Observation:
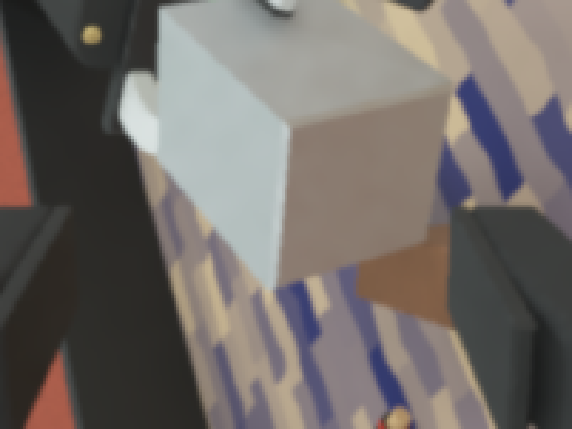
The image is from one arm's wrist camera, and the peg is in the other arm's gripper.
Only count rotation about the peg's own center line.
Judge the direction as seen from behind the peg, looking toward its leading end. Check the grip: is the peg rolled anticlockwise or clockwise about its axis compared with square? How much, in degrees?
clockwise, 11 degrees
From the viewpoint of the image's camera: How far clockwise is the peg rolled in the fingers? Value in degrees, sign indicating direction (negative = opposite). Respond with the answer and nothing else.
-11
